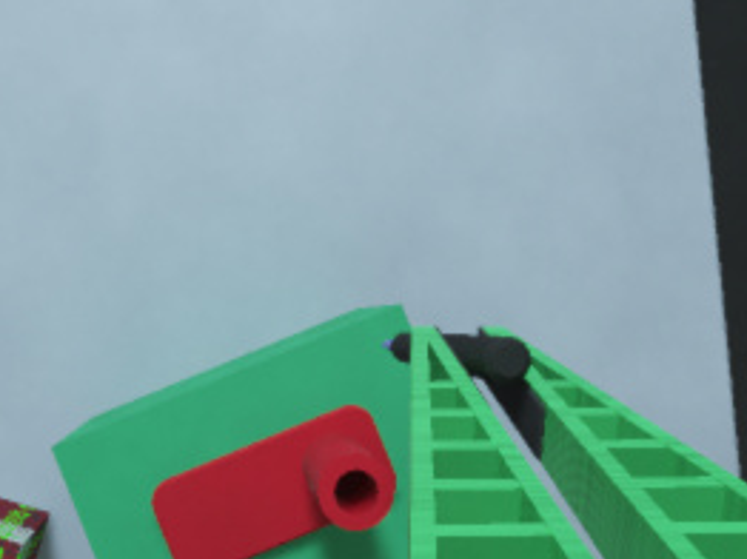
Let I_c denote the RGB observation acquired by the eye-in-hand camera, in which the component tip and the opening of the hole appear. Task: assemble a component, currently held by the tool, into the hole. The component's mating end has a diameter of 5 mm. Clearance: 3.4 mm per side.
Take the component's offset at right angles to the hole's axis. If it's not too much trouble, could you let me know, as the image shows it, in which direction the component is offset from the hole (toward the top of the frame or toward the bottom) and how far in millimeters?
Toward the top of the frame, 39.4 mm
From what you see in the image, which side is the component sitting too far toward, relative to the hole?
The right
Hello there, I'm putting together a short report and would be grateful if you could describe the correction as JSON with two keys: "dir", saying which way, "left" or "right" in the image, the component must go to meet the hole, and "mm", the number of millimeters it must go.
{"dir": "left", "mm": 2.5}
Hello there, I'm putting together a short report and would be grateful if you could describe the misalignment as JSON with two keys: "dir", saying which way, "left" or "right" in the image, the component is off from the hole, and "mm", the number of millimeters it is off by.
{"dir": "right", "mm": 2.5}
